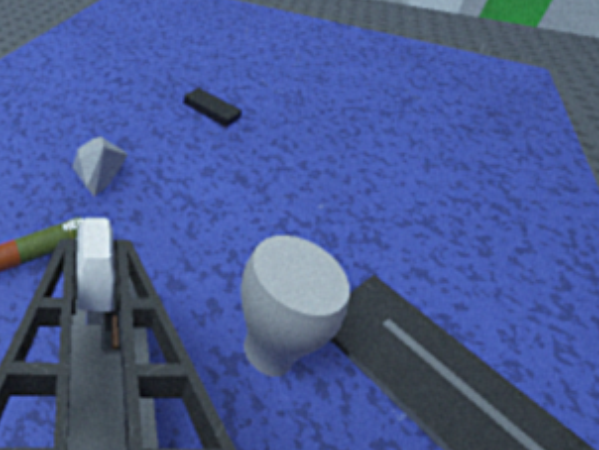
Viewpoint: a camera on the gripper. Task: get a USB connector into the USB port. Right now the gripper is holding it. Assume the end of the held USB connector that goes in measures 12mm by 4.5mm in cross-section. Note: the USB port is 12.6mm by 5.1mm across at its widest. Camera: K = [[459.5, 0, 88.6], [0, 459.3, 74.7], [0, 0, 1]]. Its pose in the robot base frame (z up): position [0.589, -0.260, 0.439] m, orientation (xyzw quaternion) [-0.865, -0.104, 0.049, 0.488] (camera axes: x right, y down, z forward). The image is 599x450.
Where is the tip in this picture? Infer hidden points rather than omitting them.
(93, 306)
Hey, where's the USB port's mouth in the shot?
(112, 329)
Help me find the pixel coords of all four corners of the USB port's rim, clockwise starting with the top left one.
(104, 310), (119, 310), (122, 349), (105, 349)
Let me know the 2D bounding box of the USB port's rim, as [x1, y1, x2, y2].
[104, 310, 122, 349]
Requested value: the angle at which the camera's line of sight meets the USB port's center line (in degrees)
30°
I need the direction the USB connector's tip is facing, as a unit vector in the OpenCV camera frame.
[-0.02, 0.85, 0.52]
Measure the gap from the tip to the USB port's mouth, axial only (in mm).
9.4 mm
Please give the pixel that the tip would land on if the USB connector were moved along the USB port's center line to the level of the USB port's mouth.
(93, 323)
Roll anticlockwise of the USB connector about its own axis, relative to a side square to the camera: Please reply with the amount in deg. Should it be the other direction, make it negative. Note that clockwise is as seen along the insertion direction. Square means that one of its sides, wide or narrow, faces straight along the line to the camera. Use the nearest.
2
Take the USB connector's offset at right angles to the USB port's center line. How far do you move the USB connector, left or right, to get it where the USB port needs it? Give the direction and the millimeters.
6.3 mm right
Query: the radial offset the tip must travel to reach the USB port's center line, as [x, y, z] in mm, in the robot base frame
[6.4, -0.3, 0.0]
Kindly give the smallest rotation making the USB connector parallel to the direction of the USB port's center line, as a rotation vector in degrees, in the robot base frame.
[0, 0, 0]
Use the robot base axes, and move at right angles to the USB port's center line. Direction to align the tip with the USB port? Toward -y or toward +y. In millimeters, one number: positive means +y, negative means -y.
-0.3
